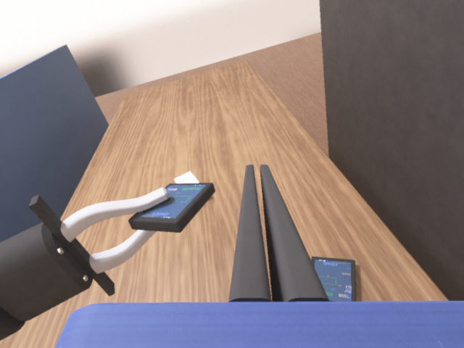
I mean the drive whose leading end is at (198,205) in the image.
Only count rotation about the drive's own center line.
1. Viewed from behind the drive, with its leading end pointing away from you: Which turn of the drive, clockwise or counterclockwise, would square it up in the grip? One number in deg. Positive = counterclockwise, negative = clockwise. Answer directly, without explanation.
-10
